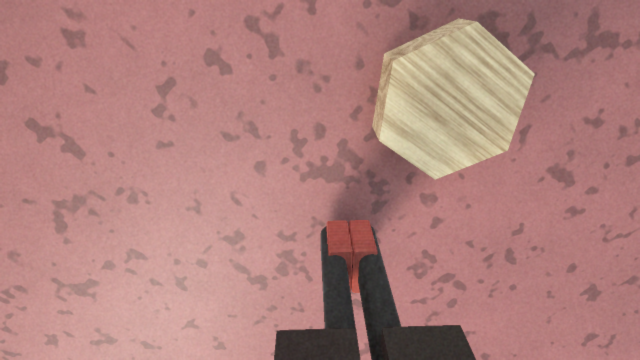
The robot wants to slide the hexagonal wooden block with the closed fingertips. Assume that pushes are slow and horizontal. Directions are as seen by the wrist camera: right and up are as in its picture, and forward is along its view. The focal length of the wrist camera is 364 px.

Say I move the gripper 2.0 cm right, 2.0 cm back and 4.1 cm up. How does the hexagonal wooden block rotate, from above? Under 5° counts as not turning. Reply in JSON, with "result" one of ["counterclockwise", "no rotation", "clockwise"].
{"result": "clockwise"}

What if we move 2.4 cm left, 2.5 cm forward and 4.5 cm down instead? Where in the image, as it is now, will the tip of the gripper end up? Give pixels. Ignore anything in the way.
(284, 339)
